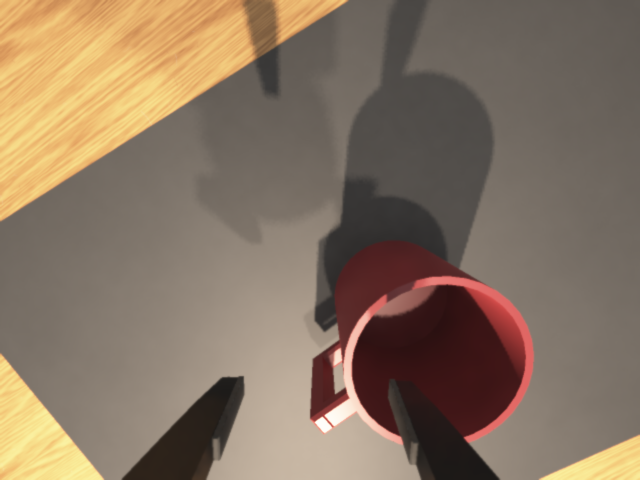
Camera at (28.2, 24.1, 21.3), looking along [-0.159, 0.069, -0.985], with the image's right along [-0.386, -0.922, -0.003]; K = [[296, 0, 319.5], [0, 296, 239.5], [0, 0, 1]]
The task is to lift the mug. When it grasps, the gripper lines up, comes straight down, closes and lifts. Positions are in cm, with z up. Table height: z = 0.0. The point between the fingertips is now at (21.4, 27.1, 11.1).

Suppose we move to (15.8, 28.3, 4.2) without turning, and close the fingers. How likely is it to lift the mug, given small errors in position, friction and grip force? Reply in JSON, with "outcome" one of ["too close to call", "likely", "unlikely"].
{"outcome": "unlikely"}

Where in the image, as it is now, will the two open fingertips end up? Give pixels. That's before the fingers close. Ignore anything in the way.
(292, 393) and (377, 395)

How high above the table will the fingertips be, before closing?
4.2 cm
